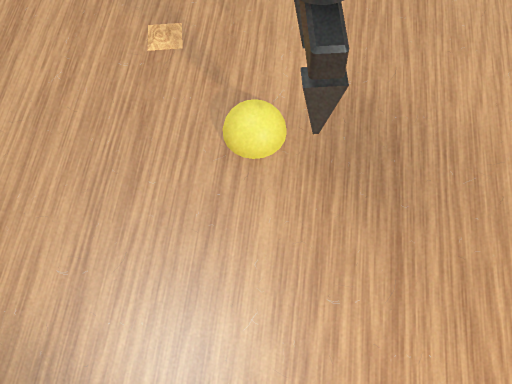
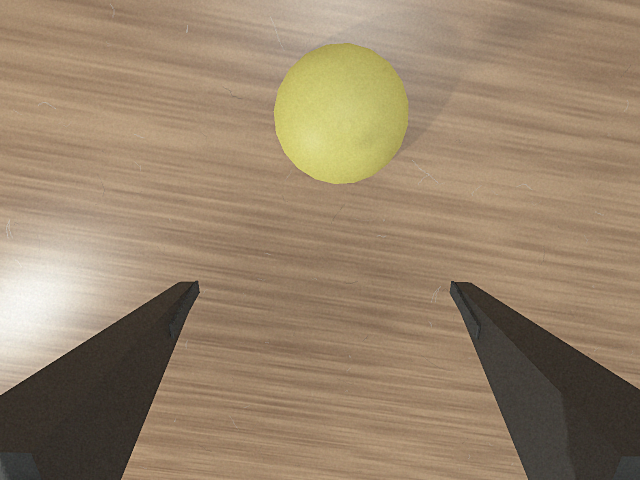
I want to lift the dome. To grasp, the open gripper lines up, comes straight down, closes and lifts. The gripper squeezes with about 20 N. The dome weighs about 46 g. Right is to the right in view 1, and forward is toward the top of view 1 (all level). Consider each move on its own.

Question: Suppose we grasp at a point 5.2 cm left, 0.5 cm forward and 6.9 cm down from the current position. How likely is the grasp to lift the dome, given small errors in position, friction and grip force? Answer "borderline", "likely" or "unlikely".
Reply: likely

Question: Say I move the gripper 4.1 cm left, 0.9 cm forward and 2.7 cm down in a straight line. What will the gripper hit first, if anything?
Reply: Nothing

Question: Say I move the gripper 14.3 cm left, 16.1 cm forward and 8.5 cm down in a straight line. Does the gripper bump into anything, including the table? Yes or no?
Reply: Yes

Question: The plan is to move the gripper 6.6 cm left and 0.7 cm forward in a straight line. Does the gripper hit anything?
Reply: No.
